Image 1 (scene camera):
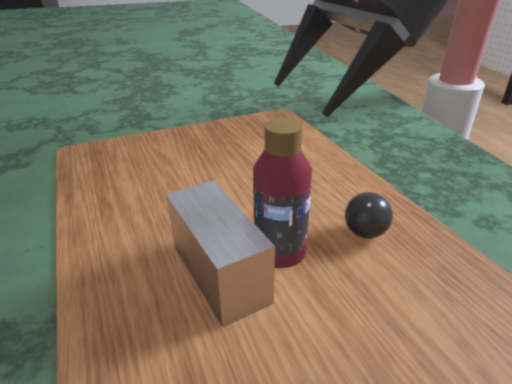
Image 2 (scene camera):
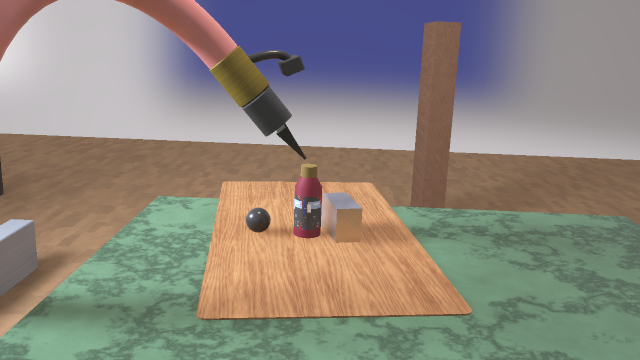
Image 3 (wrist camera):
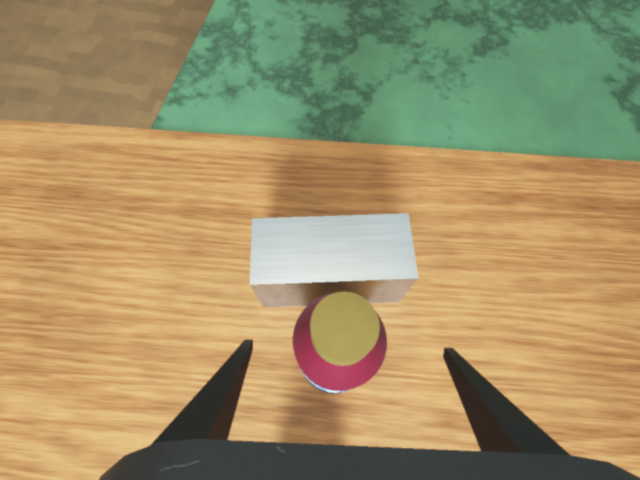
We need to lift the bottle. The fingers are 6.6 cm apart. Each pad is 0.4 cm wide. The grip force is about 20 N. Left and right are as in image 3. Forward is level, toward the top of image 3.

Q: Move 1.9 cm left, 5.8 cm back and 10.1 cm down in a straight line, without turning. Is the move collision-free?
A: Yes
